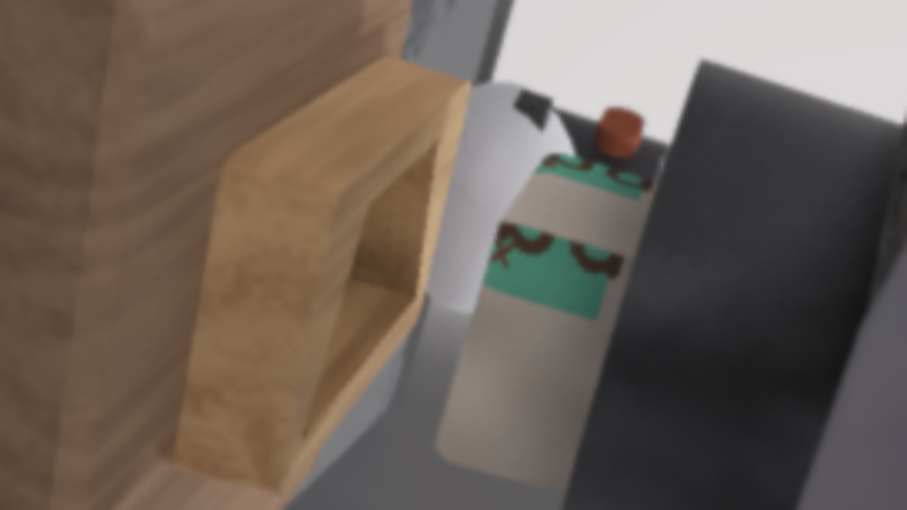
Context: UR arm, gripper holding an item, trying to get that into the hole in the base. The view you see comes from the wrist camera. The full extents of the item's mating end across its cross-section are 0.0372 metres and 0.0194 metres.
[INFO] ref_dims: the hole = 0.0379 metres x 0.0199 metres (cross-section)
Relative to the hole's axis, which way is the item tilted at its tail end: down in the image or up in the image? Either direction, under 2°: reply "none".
none
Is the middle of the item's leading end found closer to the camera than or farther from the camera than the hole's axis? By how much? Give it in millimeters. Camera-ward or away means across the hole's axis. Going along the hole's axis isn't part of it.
5 mm closer
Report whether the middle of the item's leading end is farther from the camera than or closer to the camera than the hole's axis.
closer
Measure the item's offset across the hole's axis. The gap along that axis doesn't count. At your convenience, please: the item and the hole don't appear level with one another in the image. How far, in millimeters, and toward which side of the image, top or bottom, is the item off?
Toward the top, 2 mm
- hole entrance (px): (385, 267)
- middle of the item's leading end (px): (501, 278)
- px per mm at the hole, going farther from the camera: 2.1
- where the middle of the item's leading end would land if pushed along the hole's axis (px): (382, 242)
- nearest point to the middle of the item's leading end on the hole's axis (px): (500, 302)
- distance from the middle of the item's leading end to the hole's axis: 5 mm
